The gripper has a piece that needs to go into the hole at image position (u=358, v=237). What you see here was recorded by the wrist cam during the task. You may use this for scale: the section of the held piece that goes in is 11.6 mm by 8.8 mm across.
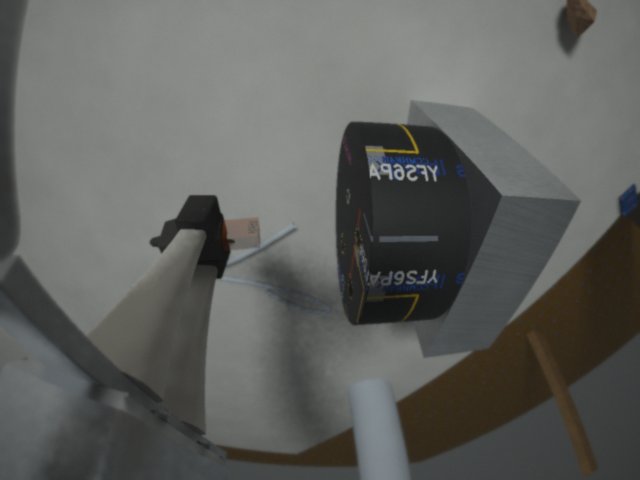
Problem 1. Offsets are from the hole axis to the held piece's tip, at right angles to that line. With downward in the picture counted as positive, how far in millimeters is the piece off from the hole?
-3 mm
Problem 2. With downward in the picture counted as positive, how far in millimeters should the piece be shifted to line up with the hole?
+3 mm
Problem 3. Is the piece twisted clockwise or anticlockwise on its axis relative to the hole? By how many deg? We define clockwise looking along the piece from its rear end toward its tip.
Clockwise, 3.0 degrees
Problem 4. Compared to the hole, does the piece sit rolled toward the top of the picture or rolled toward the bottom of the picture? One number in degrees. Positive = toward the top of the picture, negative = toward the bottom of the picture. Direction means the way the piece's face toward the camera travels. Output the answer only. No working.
-3.0
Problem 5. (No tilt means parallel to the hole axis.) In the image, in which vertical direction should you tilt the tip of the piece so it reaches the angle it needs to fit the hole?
Down
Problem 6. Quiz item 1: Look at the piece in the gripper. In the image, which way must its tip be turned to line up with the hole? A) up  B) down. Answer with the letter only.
B
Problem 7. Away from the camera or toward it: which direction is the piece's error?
Toward the camera.
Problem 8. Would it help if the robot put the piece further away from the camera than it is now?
Yes
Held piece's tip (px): (258, 232)
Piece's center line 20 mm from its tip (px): (211, 236)
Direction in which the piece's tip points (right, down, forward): [0.99, -0.09, 0.09]
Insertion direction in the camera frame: [1.00, -0.01, 0.08]
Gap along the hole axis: 44 mm
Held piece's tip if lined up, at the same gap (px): (262, 239)
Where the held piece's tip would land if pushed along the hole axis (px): (365, 230)
